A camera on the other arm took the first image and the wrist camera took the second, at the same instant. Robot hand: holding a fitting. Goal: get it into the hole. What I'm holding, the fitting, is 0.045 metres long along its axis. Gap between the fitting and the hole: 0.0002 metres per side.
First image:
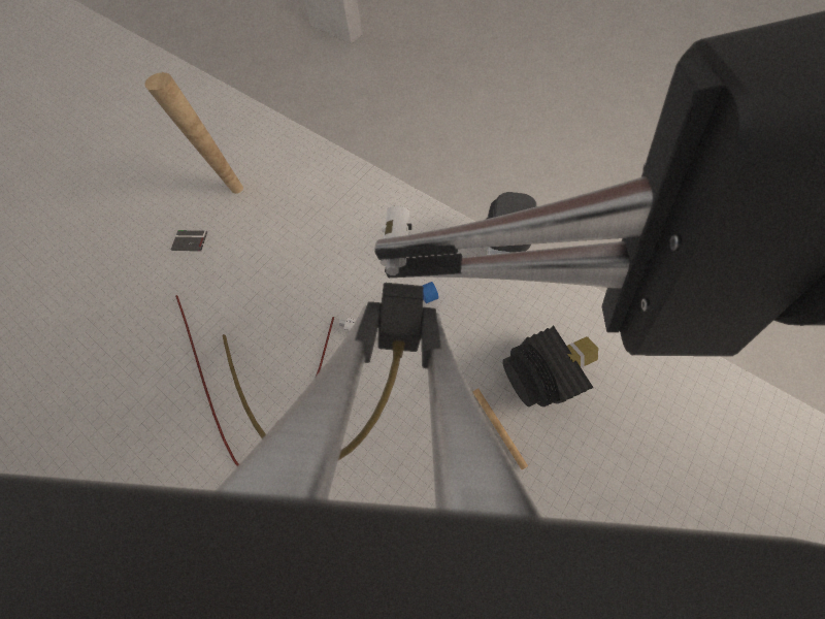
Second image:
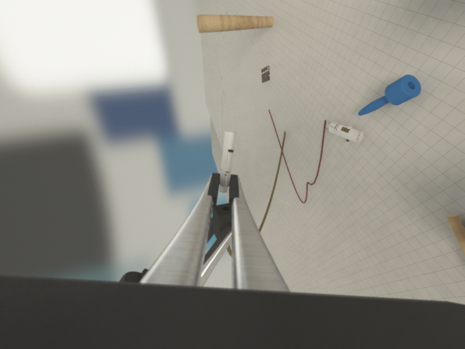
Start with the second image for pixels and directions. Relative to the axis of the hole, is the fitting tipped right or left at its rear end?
right
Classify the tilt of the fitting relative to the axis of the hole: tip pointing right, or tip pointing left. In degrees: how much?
left, 7.9°
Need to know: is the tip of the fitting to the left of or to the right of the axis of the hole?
left
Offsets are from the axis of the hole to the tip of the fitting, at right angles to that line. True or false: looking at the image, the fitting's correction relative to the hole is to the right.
True
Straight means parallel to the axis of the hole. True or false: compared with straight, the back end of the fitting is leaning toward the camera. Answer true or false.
false
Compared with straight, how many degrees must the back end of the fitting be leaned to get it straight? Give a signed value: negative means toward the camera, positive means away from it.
-2.9°
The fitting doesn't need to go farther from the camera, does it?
No, it doesn't.
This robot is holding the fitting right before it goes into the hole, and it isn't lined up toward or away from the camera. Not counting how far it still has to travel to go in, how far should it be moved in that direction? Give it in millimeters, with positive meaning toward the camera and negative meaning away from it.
+5.3 mm
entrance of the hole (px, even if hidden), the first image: (402, 294)
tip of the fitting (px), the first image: (392, 271)
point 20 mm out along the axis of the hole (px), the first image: (405, 258)
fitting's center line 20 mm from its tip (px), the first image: (395, 242)
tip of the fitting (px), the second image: (223, 191)
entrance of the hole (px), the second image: (226, 208)
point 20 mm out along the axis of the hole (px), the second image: (225, 183)
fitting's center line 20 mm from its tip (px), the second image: (226, 166)
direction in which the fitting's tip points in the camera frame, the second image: [-0.12, 0.96, 0.24]
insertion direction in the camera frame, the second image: [0.01, 0.95, 0.30]
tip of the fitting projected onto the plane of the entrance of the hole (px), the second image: (223, 205)
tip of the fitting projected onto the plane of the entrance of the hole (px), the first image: (390, 292)
